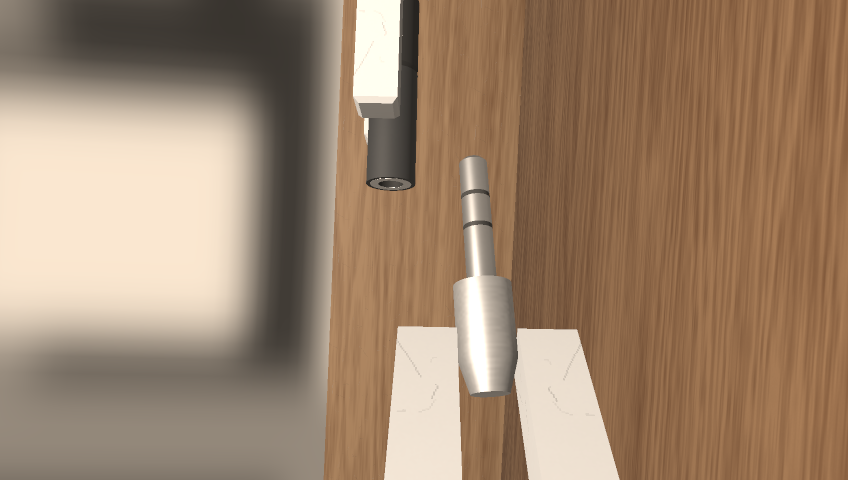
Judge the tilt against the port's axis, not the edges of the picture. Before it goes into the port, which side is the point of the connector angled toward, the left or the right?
It's angled toward the left.
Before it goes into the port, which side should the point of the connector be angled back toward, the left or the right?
It should be angled back toward the right.
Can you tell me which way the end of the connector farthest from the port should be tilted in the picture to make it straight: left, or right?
Left
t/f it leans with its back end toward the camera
true
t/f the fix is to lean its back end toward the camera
false
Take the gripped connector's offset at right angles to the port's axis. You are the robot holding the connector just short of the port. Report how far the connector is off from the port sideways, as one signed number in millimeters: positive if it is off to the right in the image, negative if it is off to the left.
+20.0 mm
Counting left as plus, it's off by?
-20.0 mm
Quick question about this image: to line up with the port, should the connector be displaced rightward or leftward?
It should be displaced leftward.
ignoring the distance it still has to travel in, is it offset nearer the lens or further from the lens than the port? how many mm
nearer the lens, 22.8 mm
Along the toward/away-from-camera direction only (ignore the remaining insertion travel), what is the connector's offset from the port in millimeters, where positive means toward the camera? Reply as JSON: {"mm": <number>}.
{"mm": 22.8}
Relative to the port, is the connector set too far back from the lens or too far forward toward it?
Too far forward toward the lens, 22.8 mm.
